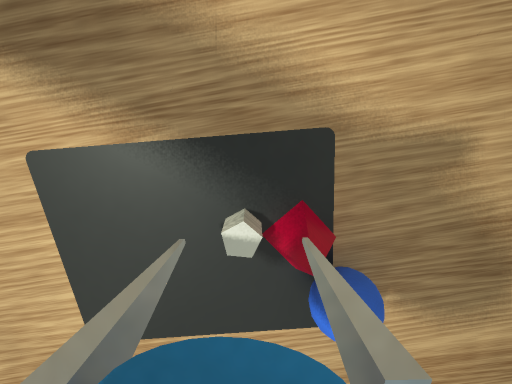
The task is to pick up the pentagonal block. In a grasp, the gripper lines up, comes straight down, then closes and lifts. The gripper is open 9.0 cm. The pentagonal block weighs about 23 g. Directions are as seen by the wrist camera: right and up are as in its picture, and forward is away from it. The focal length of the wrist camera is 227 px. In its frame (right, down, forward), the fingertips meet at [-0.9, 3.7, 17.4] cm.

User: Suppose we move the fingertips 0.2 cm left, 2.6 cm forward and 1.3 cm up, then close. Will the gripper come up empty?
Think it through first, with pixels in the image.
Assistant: Open fingertips: [192, 220] and [293, 219]
Their height above the table: 1.9 cm
Way in: clear.
The fingers overlap it by 1.2 cm from their tips.
They meet a corner or a slope.
That's too steep for friction to hold.
Answer: Yes

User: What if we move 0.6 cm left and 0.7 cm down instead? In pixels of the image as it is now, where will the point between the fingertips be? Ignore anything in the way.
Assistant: [235, 249]

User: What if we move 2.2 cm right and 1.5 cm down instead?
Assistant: [271, 260]

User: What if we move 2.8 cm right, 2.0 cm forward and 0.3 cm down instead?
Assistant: [277, 239]

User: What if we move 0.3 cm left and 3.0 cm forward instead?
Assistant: [242, 233]
